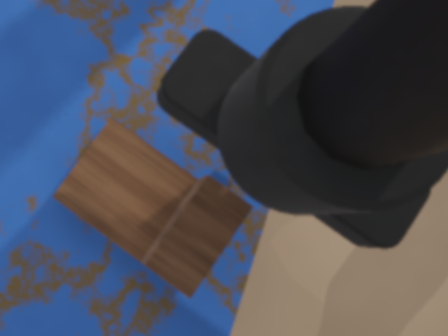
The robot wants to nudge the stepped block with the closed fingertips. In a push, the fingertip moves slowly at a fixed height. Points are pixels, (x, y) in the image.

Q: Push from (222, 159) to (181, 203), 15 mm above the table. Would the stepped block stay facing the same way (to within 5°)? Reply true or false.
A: true
